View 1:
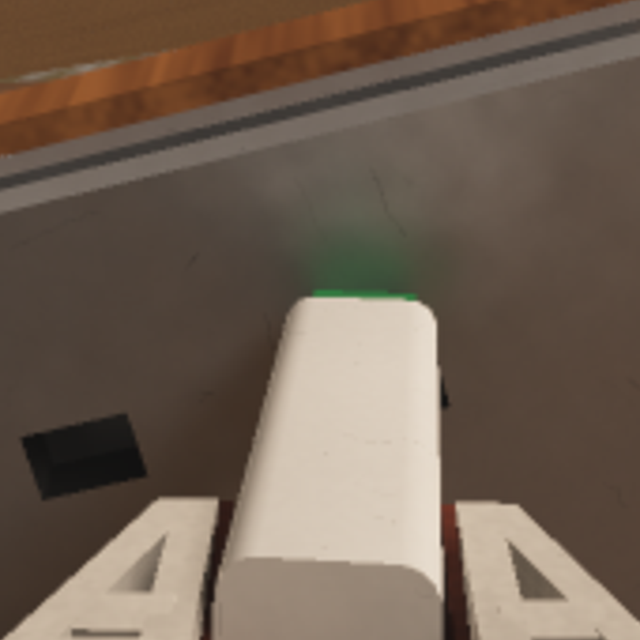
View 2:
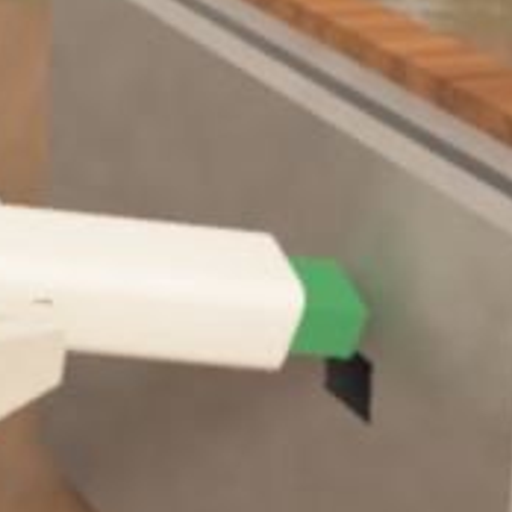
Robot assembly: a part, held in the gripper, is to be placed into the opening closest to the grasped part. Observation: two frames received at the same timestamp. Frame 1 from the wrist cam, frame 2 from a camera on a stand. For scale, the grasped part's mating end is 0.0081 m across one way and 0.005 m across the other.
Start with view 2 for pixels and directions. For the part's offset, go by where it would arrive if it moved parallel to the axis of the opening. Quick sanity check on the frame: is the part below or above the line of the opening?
Above

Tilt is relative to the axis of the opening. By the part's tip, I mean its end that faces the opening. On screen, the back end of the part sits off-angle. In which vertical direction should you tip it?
Down

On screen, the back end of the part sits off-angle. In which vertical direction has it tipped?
Up

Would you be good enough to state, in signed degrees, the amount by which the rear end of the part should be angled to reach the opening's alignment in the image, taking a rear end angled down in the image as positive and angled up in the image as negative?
+10°

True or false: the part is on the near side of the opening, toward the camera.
True

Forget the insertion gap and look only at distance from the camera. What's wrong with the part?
Too close to the camera.

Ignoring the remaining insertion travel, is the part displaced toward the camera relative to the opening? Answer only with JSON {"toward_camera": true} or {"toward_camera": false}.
{"toward_camera": true}

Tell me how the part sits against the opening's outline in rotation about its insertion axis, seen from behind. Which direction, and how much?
Clockwise, 16 degrees

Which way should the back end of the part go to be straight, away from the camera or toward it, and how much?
Away from the camera, 3 degrees.

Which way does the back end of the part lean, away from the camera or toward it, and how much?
Toward the camera, 3 degrees.

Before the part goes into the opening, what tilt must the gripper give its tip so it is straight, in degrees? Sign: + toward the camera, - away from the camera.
+3°
